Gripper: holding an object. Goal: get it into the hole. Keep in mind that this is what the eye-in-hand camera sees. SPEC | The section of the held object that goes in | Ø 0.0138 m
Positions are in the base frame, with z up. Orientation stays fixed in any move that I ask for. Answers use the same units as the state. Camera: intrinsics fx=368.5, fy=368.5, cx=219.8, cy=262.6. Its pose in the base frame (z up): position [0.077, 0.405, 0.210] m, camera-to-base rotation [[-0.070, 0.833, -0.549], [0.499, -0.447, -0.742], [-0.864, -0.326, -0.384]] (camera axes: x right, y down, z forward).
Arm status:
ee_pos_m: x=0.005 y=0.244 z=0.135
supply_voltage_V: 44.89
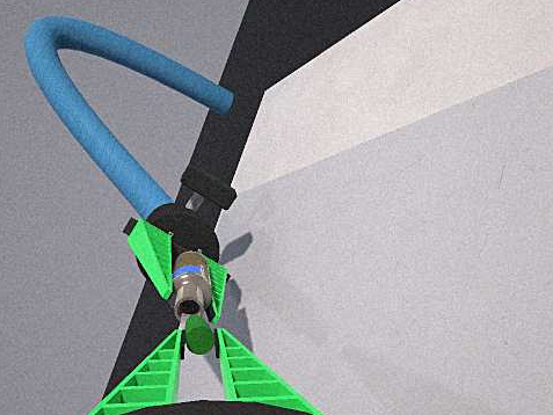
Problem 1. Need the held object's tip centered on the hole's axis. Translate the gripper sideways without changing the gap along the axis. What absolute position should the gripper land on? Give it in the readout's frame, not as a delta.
x=0.007 y=0.241 z=0.138
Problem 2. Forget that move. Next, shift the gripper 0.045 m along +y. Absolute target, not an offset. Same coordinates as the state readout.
x=0.005 y=0.289 z=0.135
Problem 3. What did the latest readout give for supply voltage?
44.89 V
